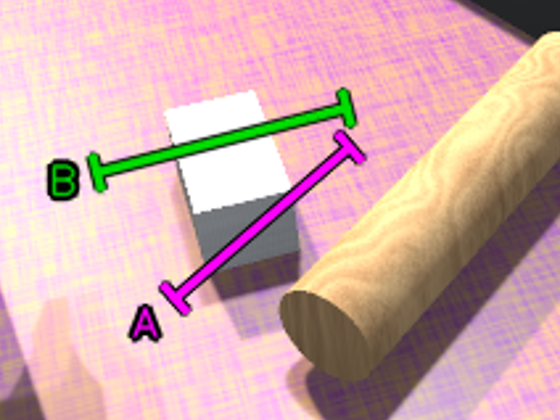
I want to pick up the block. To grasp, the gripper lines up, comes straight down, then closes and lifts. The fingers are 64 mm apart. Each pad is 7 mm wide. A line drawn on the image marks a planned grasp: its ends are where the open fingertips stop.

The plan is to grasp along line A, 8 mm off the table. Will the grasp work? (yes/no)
no
